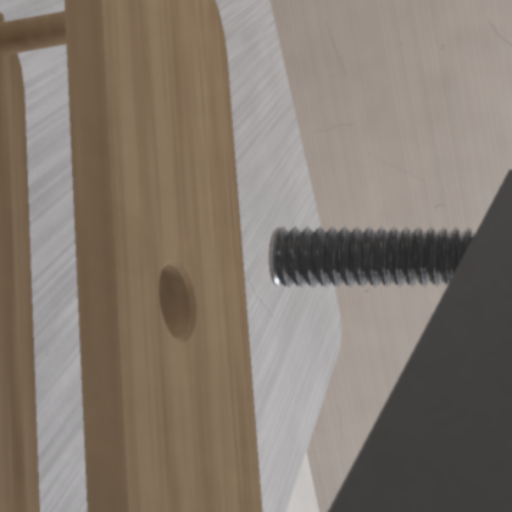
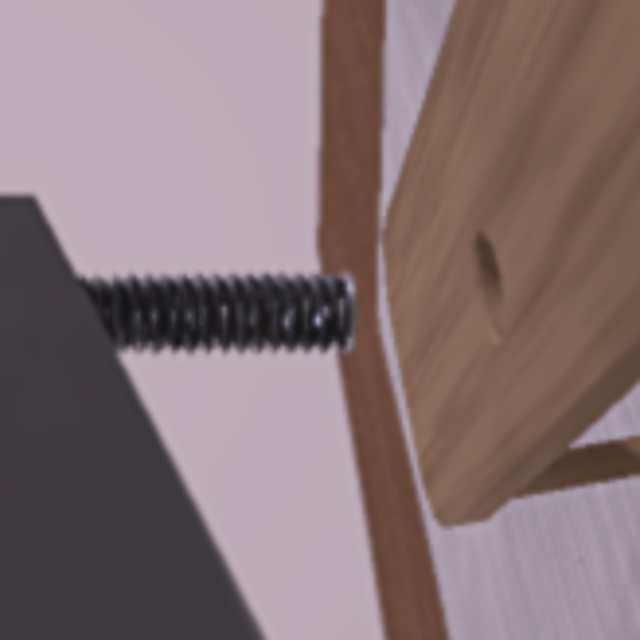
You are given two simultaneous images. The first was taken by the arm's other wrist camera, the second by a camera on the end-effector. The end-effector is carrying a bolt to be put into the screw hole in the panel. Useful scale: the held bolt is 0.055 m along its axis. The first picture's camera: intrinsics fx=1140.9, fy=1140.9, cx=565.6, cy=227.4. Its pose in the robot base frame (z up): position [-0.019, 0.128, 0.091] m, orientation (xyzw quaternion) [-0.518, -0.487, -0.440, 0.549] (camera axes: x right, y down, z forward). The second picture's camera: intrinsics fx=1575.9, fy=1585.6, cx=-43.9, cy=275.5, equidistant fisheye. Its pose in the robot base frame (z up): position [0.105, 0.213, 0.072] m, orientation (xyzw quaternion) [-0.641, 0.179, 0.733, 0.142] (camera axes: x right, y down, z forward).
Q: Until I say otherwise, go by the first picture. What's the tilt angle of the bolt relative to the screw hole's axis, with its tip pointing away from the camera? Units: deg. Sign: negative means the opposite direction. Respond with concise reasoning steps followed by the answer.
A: If it were straight, the bolt would be seen about 71° from end-on
It's seen about 76° from end-on
Its back end leans 76 - 71 = 5° further from the camera, so its tip points nearer to the camera
Answer: -5

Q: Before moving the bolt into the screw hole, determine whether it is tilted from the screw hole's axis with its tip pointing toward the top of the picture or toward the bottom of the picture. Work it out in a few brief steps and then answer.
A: Tip at x=276, y=257
20 mm back along its center line: x=431, y=257
If it were straight, that would be at x=427, y=232
The difference has a component of 24.4 px toward the bottom of the picture
At about 7.83 px/mm, that's 24.4 / 7.83 = 3.1 mm
Its back end leans asin(3.1 / 20) = 9° that way, so its tip points toward the top of the picture
Answer: up

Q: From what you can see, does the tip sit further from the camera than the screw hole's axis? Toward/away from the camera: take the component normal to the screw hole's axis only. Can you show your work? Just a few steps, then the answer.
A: The first picture: tip at x=276, y=257, screw hole at x=178, y=300
The second picture: tip at x=349, y=313, screw hole at x=488, y=287
Let g be the gap along the axis, d the offset away from the first picture's camera, and s the offset downward in the first picture
s ≈ -3.5 mm
In the first picture it looks 12.5 mm out along the axis: 0.92 g + 0.4 d + 0.01 s = 12.5
In the second picture it looks 0.3 mm across the axis (down is positive): -0.88 d - 0.47 s = 0.3
Solving: g = 13.0 mm, d = 1.5 mm
Answer: yes

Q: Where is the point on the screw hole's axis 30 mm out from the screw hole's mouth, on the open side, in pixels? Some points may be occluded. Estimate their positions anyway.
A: x=406, y=264

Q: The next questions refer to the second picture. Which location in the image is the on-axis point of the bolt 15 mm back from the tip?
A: x=194, y=313

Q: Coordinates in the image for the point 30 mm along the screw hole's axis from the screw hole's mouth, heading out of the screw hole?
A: x=174, y=337

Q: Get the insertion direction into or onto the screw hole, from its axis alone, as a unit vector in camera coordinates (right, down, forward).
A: [0.98, -0.15, -0.09]

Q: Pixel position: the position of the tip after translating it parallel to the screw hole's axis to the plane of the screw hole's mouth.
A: x=479, y=292

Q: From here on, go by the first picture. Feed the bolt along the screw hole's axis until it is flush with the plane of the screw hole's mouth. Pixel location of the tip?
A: x=178, y=272
